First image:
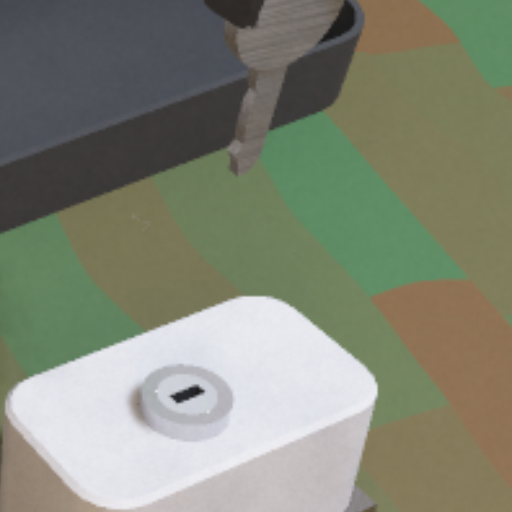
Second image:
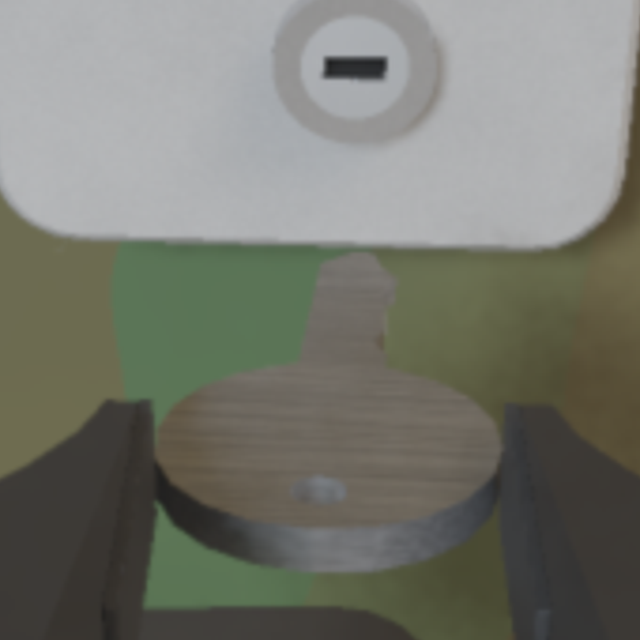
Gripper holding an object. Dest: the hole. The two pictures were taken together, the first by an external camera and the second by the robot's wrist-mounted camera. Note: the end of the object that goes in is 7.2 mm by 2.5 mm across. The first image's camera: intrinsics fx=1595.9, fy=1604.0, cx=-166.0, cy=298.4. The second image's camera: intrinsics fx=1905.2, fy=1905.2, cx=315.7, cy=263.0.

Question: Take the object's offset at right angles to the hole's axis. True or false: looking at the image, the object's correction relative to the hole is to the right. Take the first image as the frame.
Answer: False
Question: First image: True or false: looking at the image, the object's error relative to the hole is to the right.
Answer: True
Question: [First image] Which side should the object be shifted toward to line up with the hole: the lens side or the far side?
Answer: the far side
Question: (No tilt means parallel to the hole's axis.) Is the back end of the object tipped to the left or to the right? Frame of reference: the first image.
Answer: right
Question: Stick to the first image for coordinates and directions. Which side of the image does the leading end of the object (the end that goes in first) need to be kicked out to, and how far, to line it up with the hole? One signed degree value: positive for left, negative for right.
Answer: -6°
